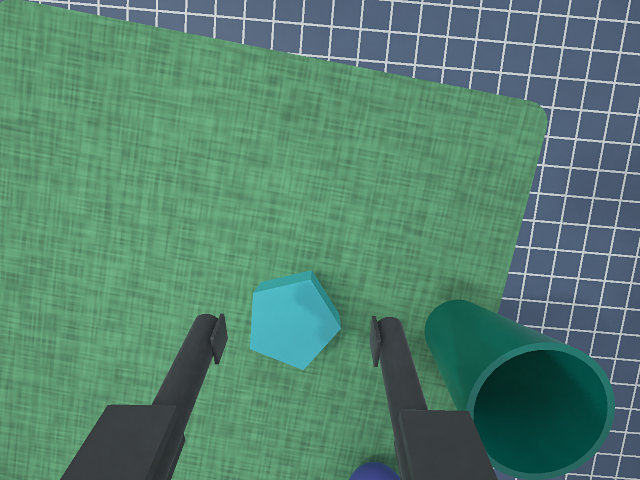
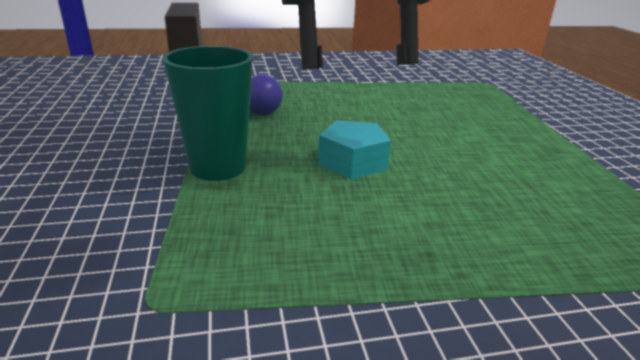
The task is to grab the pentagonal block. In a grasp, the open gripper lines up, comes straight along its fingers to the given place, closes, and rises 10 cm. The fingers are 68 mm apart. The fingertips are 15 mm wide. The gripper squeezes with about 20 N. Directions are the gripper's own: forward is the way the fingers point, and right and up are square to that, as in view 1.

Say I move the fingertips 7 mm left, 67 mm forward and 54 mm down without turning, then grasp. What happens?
It's held firmly, and lifts cleanly.
